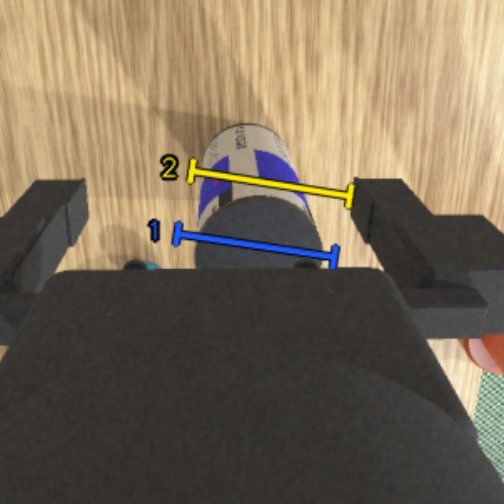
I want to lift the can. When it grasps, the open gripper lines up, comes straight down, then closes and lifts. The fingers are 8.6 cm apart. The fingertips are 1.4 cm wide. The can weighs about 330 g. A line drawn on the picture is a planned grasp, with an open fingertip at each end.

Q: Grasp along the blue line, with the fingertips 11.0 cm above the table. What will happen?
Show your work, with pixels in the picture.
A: Open fingertips: (177, 233) and (334, 257)
Way in: clear.
The fingers overlap it by 1.2 cm from their tips.
Width at the pads: 6.5 cm
Once gripped, the pads press on it head-on.
Weight: about 330 g
Center of mass: (251, 201), 0.1 cm horizontally from the middle of where it's gripped
The pads can hold that.
Answer: It's held firmly, and lifts cleanly.
